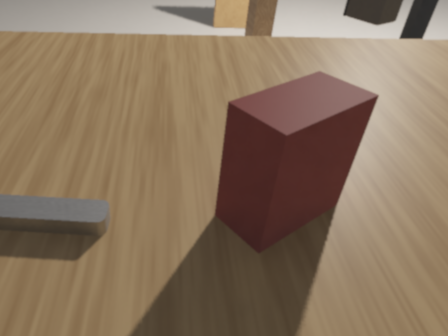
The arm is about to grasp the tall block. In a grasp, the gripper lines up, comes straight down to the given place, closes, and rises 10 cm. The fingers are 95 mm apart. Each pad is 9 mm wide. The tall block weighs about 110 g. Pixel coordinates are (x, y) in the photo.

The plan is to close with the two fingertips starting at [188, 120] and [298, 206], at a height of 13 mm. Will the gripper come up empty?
Yes
